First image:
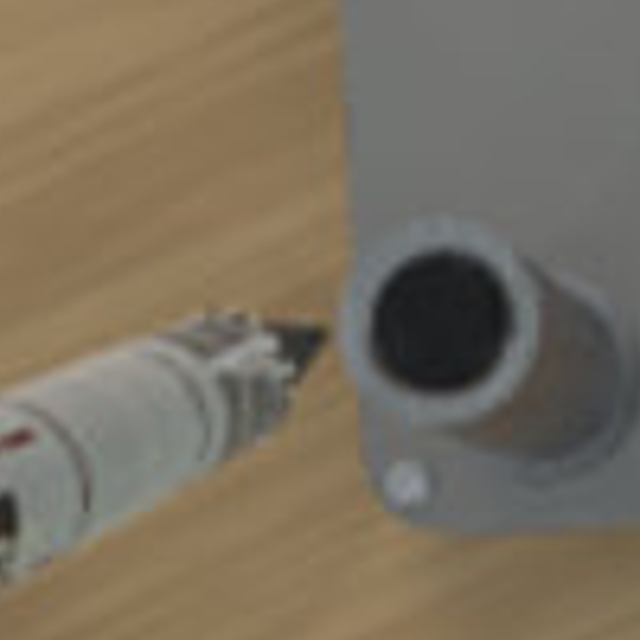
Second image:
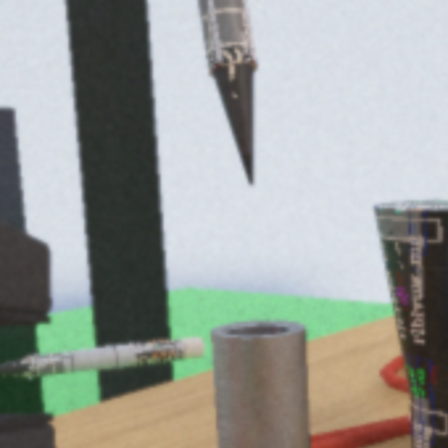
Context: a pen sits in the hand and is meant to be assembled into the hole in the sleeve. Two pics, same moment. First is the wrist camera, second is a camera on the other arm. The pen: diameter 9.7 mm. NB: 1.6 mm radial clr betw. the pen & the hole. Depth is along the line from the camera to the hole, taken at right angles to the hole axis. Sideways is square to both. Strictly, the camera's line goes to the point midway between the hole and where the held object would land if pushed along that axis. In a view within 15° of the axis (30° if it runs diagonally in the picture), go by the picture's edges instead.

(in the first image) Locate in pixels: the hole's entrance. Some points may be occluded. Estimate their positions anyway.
(437, 321)

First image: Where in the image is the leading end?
(323, 333)

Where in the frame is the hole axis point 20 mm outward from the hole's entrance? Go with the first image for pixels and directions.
(376, 288)

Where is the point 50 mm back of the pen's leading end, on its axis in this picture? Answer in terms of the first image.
(74, 454)

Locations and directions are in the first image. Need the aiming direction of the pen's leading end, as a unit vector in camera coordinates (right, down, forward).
[0.20, -0.24, 0.95]

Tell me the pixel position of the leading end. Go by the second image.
(251, 185)

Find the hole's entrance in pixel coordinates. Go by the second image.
(258, 328)

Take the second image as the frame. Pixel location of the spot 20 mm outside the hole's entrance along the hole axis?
(253, 224)

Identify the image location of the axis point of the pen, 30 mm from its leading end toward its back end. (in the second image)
(227, 33)

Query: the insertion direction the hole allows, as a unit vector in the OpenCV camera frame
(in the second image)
[0.04, 0.98, 0.21]

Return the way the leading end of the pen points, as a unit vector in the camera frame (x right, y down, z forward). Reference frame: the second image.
[0.16, 0.99, -0.03]

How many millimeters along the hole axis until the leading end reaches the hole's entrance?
27 mm

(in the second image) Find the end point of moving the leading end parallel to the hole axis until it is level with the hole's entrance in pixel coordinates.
(258, 323)

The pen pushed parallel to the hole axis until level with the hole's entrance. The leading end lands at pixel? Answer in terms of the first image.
(413, 372)

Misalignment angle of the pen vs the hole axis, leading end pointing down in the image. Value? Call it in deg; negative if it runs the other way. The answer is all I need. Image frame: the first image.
-14

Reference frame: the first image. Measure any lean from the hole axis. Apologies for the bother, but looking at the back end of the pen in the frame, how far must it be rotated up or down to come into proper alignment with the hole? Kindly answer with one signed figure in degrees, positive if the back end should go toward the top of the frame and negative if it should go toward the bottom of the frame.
+14°

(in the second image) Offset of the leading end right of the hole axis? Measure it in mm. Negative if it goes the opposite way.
0

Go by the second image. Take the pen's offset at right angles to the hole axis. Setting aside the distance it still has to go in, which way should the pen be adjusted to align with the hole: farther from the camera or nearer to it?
Nearer

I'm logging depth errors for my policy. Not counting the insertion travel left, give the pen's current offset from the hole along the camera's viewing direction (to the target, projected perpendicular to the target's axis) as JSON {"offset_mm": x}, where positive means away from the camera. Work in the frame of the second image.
{"offset_mm": 5}
